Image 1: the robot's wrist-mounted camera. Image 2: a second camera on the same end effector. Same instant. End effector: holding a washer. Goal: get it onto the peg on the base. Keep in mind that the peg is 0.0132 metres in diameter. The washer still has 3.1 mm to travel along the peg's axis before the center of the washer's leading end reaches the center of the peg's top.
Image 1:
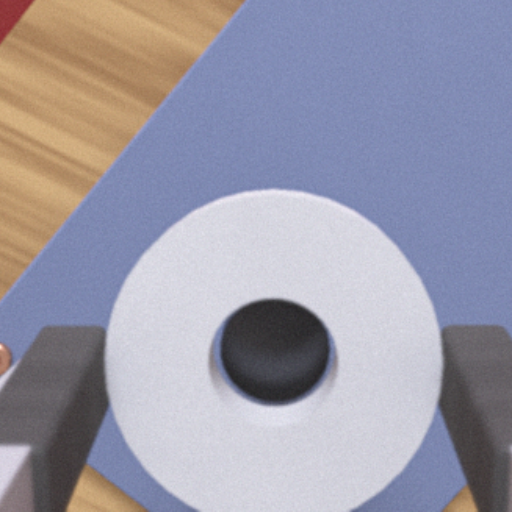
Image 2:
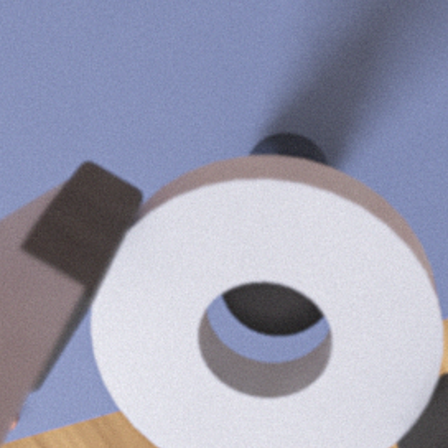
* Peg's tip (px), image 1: (275, 349)
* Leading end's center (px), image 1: (274, 346)
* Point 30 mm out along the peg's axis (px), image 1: (272, 476)
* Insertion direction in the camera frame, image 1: [0.01, -0.13, 0.99]
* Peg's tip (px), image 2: (277, 284)
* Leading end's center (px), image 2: (269, 307)
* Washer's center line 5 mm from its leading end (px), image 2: (266, 333)
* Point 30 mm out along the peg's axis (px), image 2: (265, 447)
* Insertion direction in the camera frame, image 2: [0.04, -0.23, 0.97]
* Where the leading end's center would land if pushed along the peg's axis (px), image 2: (271, 294)
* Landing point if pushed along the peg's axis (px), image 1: (274, 337)
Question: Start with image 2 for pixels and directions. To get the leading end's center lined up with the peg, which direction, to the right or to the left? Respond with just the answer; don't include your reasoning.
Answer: Right
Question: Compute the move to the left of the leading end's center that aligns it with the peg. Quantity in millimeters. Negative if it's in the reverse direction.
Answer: -0.7
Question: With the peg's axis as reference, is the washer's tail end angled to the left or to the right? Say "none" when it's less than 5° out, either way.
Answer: none
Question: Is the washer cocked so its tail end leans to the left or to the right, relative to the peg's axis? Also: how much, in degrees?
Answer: 2° left
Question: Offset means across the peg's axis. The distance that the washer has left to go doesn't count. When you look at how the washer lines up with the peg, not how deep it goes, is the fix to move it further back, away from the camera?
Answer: No
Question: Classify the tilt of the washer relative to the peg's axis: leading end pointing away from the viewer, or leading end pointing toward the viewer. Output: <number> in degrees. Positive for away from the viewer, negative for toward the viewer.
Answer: -5
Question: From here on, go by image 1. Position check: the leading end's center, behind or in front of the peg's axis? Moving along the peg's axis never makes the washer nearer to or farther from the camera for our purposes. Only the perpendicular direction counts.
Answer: In front
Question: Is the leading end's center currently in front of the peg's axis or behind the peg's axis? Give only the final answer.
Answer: In front
